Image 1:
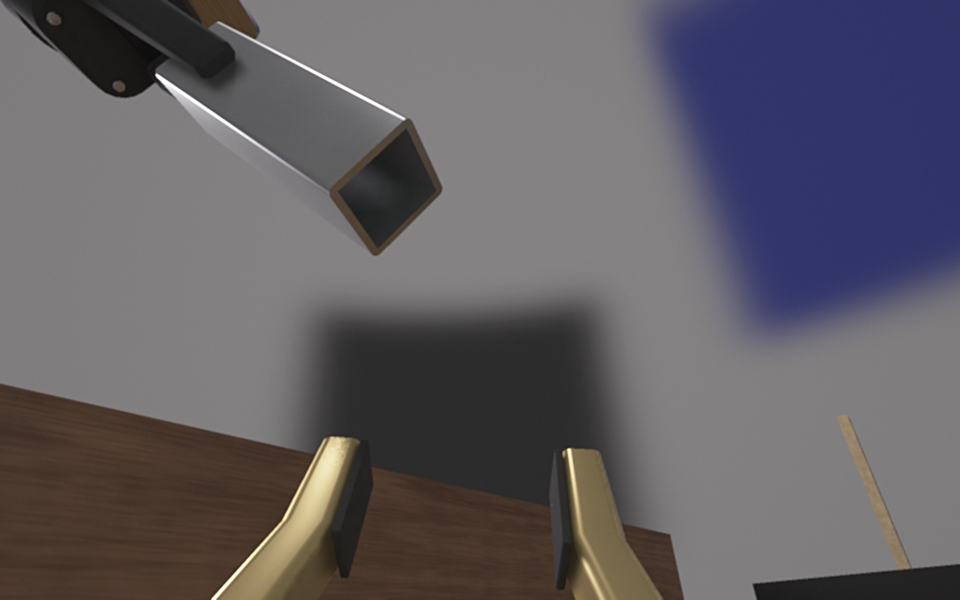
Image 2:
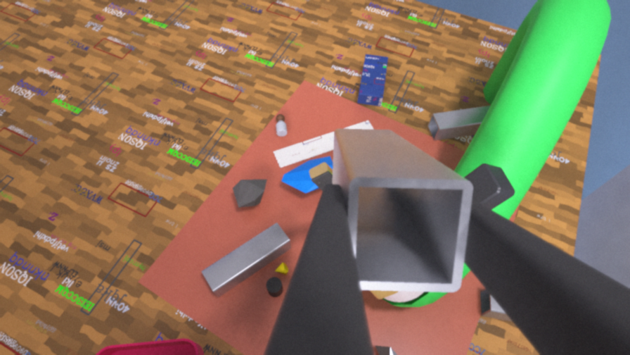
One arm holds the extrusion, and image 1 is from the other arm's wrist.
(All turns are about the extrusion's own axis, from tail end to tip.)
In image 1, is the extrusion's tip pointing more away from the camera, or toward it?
Toward
